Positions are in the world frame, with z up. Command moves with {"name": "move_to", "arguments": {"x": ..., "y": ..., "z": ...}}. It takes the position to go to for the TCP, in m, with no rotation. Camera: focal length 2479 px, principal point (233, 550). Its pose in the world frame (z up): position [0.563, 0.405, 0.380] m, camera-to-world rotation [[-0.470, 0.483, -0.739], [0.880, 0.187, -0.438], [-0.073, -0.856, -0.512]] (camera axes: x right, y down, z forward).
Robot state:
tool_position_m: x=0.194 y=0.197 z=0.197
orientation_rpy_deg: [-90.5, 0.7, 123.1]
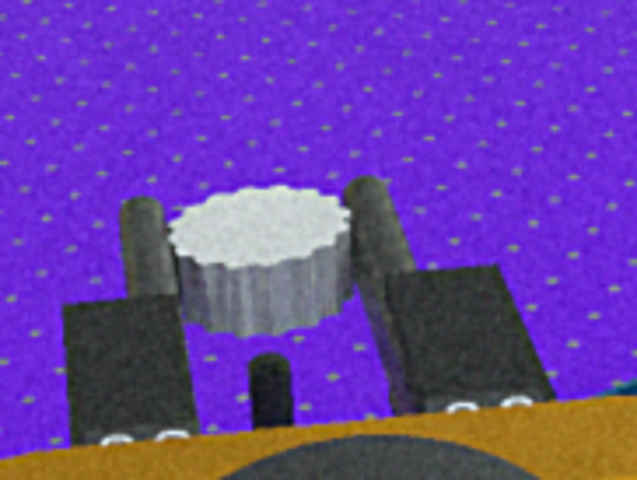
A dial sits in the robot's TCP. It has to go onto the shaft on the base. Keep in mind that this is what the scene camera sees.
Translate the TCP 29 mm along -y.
{"name": "move_to", "arguments": {"x": 0.194, "y": 0.168, "z": 0.197}}
